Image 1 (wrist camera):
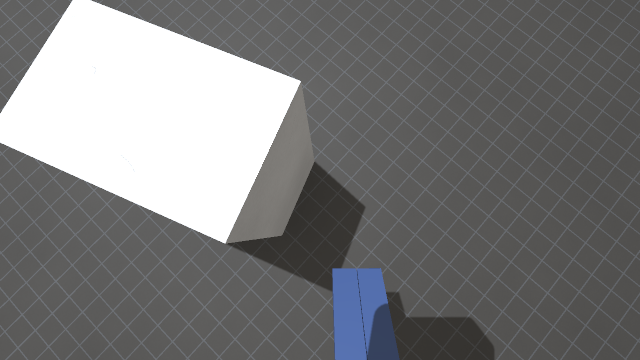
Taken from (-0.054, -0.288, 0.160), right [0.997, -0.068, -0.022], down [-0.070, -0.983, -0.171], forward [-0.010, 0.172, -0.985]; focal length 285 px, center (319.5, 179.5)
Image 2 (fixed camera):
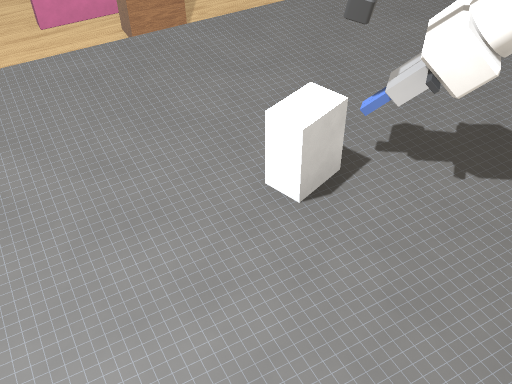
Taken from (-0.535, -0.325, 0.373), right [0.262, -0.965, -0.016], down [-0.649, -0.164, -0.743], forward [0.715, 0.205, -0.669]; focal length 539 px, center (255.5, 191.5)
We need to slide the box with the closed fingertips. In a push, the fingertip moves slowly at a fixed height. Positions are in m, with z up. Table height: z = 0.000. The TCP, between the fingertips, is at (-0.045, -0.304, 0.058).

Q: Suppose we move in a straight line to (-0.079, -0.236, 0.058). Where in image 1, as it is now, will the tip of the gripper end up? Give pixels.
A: (252, 97)

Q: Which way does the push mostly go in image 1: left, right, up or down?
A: up

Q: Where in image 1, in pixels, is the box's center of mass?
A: (211, 153)

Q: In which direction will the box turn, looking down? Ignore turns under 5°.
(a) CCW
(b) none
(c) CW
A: a

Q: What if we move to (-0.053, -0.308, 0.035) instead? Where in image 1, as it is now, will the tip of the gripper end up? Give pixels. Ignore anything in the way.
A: (331, 278)

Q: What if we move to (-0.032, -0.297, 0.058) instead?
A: (392, 253)
